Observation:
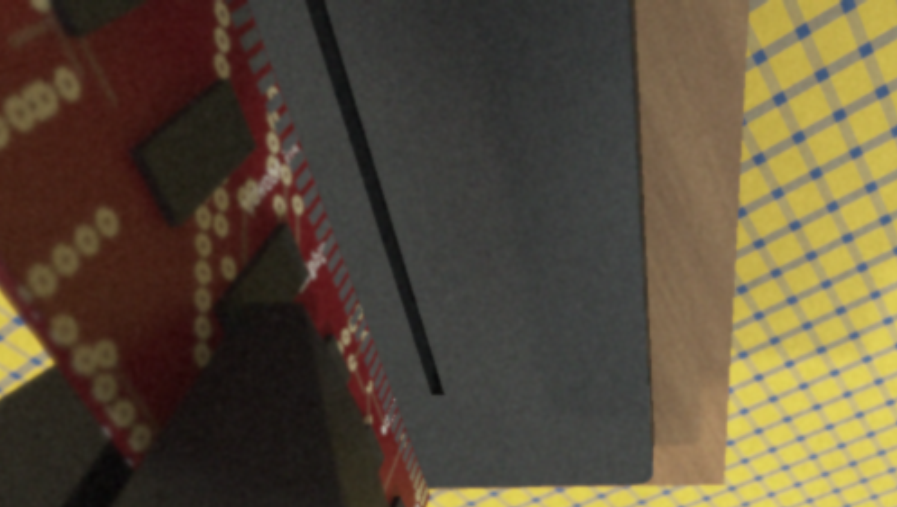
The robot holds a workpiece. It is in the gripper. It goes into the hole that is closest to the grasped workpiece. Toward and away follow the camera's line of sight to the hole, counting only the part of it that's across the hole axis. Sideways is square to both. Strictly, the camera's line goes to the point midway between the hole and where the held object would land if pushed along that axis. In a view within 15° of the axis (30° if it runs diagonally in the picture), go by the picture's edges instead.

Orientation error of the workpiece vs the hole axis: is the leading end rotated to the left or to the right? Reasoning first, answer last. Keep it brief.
Leading end at (332, 245)
10 mm back along its center line: (300, 292)
If it were straight, that would be at (303, 293)
The difference has a component of 3.2 px to the left
At about 10.44 px/mm, that's 3.2 / 10.44 = 0.3 mm
Its tail end leans asin(0.3 / 10) = 2° that way, so its leading end points to the right
=> right

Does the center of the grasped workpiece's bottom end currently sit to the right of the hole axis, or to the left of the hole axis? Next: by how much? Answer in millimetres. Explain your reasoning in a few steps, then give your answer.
Leading end at (332, 245), hole at (362, 151)
Gap along the axis ≈ 22.0 mm
Pushed straight in, it lands at (381, 160)
Its miss has a component of 20.8 px to the right
Scale that way ≈ 8.28 px/mm
Offset = 20.8 / 8.28 = 2.5 mm
=> right, 2.5 mm

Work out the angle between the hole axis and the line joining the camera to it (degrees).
32 deg

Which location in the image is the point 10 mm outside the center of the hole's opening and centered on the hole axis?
(340, 186)
